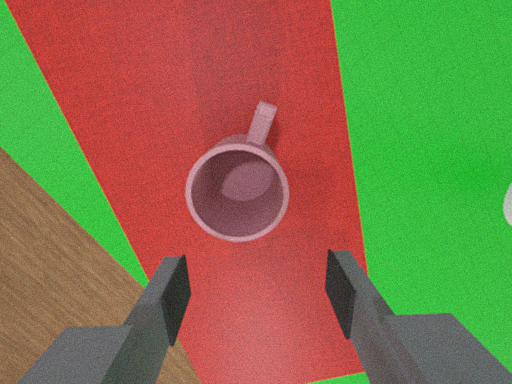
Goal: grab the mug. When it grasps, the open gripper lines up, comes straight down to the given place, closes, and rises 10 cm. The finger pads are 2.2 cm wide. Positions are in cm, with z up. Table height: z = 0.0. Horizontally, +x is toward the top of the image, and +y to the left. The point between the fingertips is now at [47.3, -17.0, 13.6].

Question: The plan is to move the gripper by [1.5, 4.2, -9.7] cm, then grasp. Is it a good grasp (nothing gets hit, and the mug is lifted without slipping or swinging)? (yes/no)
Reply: yes
